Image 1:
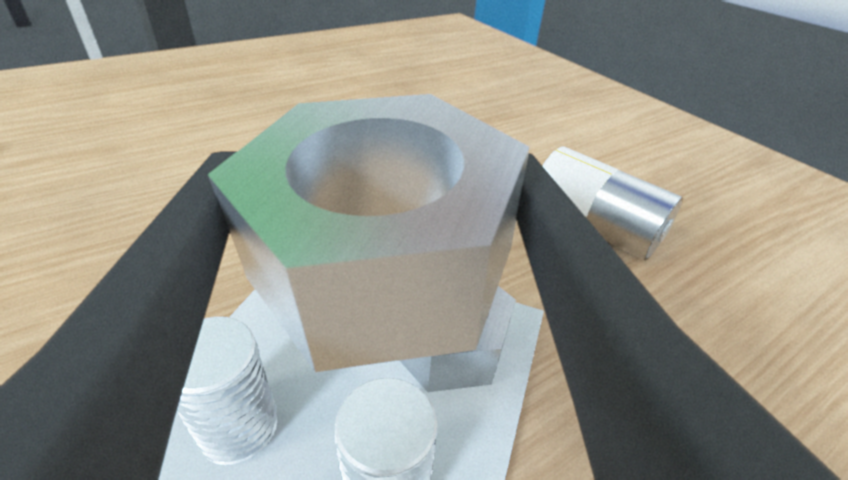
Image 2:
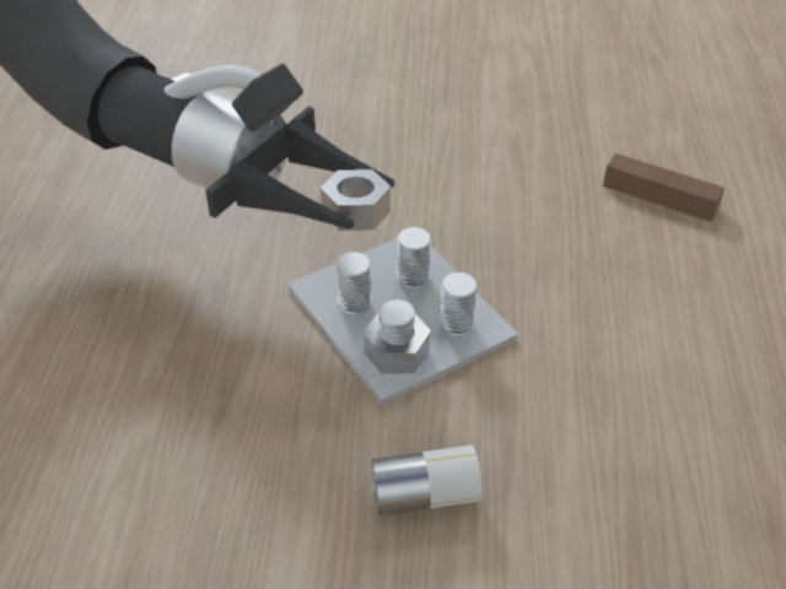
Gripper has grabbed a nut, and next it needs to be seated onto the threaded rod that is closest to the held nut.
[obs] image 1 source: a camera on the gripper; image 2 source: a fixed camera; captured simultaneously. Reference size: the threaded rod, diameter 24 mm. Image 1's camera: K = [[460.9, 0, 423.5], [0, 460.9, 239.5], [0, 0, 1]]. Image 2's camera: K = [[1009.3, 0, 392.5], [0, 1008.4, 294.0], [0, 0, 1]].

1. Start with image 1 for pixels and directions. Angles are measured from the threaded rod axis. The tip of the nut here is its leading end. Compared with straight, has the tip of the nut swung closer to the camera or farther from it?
farther

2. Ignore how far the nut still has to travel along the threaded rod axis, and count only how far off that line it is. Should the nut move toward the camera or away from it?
toward

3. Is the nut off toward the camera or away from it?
away

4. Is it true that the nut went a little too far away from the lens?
Yes

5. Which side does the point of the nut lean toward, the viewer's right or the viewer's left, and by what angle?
The viewer's right, 3°

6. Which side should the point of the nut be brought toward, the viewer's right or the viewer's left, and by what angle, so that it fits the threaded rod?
The viewer's left, 3°
